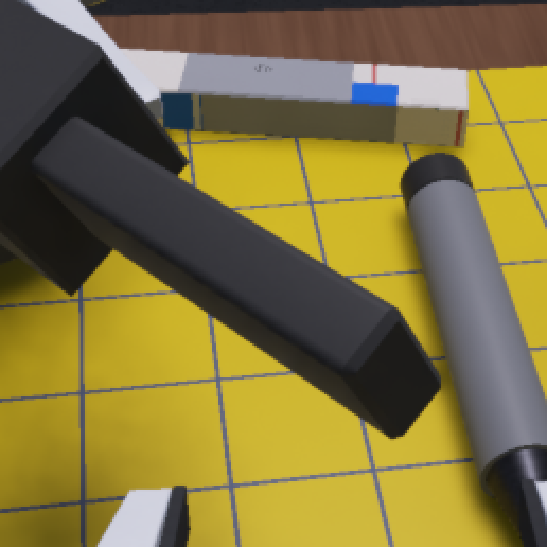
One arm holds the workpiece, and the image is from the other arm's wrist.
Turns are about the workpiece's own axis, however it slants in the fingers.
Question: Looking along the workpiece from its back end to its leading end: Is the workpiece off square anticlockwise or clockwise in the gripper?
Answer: Clockwise
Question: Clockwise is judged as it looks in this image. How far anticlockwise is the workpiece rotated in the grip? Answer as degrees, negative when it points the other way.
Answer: 26.3
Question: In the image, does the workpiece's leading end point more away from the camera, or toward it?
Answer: Toward
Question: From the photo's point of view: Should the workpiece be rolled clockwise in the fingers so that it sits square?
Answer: Yes
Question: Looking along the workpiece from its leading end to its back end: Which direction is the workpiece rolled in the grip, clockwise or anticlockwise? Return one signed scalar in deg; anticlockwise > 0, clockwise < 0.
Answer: 26.3
